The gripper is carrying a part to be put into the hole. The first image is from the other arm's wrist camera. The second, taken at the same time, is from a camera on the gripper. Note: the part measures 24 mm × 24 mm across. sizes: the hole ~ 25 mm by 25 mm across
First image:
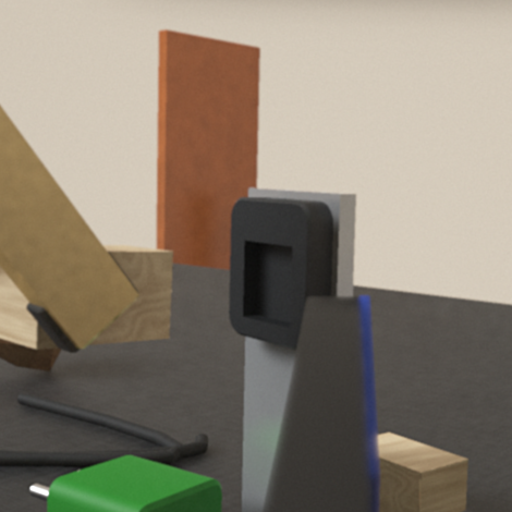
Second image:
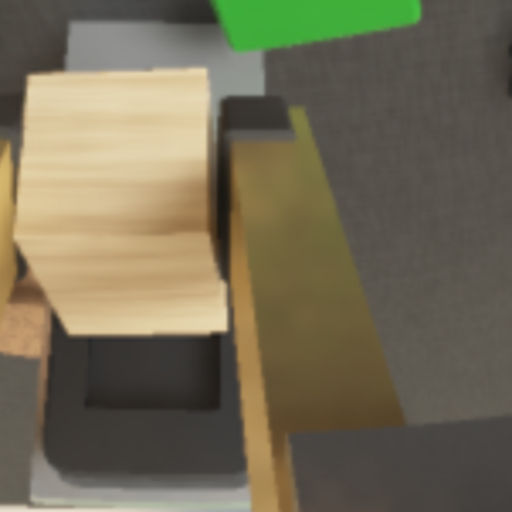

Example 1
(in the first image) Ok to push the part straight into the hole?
Not yet. Tilt the part's back end 6° further from the camera, pivoting on its tip. Then guide it straight in.
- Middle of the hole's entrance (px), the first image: [266, 282]
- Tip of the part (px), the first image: [146, 290]
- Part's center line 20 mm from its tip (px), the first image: [83, 292]
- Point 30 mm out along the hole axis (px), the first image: [184, 288]
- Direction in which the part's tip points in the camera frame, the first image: [0.69, -0.01, 0.73]
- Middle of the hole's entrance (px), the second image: [154, 349]
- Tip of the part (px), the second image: [148, 263]
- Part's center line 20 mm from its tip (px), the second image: [132, 212]
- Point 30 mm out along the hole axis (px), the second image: [150, 291]
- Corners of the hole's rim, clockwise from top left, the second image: [91, 290], [219, 292], [220, 410], [85, 408]
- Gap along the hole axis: 42.5 mm
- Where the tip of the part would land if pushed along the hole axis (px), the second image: [154, 351]
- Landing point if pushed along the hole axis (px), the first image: [266, 281]
